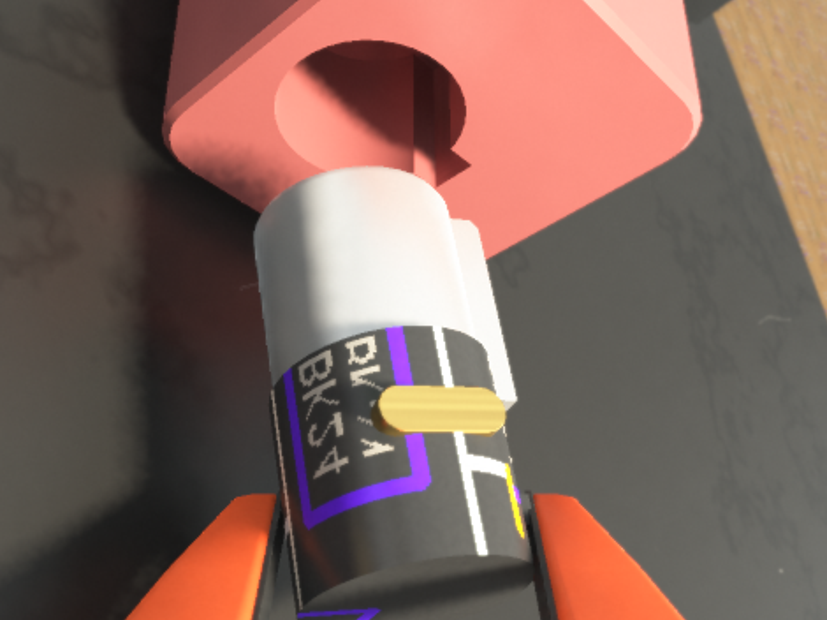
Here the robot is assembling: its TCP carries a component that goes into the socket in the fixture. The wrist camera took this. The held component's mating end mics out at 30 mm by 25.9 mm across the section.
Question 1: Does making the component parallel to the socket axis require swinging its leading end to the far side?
Yes

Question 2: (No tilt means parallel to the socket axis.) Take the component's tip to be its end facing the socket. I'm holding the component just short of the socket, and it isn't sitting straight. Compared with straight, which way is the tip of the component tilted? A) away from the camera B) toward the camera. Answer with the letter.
B

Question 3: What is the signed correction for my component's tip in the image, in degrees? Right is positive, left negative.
9.8°

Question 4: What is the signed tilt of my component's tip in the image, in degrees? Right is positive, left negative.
-9.8°

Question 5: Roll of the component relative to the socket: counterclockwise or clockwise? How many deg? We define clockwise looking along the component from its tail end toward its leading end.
Counterclockwise, 25.0°

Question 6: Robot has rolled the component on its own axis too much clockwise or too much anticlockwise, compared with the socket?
anticlockwise

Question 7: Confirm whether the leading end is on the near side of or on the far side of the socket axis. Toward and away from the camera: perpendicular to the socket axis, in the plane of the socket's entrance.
Far side

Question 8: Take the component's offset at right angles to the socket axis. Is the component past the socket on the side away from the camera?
Yes
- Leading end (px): [350, 224]
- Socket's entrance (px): [370, 114]
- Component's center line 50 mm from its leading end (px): [413, 588]
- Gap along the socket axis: 17 mm
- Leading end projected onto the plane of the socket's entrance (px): [353, 127]
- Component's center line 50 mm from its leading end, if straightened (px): [339, 580]
